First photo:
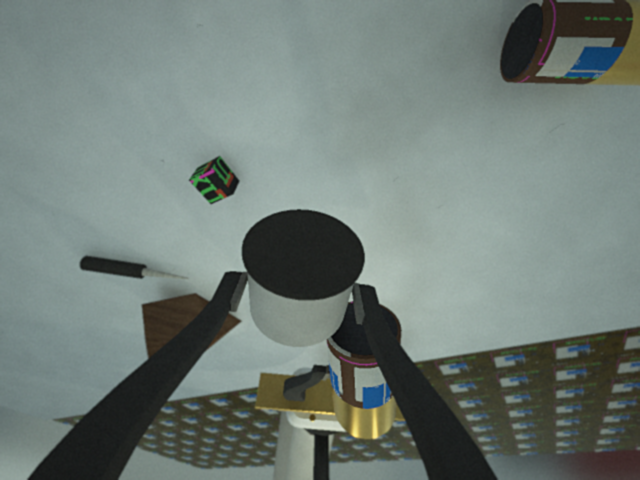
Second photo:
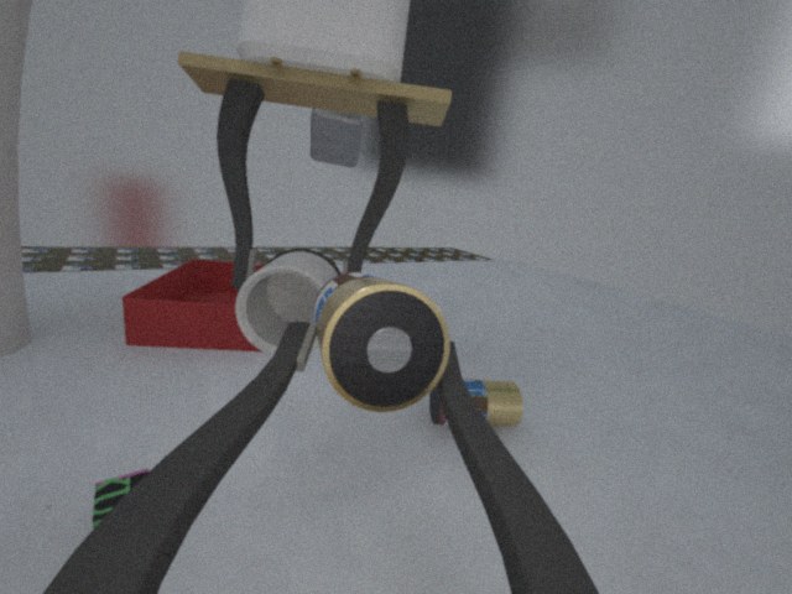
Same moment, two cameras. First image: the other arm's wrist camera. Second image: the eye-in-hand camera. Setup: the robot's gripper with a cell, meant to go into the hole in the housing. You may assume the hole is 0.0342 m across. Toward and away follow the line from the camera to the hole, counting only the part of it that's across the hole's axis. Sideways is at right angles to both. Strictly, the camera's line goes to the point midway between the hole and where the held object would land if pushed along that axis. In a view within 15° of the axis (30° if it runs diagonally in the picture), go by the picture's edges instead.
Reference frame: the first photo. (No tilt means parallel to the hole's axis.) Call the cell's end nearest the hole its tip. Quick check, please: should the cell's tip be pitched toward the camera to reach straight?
Yes
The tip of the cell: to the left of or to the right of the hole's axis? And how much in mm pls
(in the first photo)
Right, 29.7 mm
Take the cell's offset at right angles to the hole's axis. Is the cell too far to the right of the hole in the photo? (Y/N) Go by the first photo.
Y
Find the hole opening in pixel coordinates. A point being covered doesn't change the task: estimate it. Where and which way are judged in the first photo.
[298, 301]
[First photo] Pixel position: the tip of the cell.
[362, 325]
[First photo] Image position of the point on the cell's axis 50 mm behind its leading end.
[364, 393]
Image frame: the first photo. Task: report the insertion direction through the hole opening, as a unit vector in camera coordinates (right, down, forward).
[0.11, -0.74, -0.67]
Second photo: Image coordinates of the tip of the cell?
[354, 312]
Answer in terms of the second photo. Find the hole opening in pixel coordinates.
[285, 313]
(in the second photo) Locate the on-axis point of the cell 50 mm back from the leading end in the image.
[379, 339]
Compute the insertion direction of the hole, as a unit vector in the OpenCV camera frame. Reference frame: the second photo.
[-0.01, -0.27, 0.96]
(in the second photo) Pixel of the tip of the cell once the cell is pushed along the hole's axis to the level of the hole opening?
[355, 308]
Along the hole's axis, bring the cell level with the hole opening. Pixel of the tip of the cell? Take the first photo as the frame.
[365, 319]
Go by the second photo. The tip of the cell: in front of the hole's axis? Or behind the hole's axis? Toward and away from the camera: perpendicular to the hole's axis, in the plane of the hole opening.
In front
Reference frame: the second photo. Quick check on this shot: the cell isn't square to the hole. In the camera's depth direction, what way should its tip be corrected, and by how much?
Toward the camera, 15°
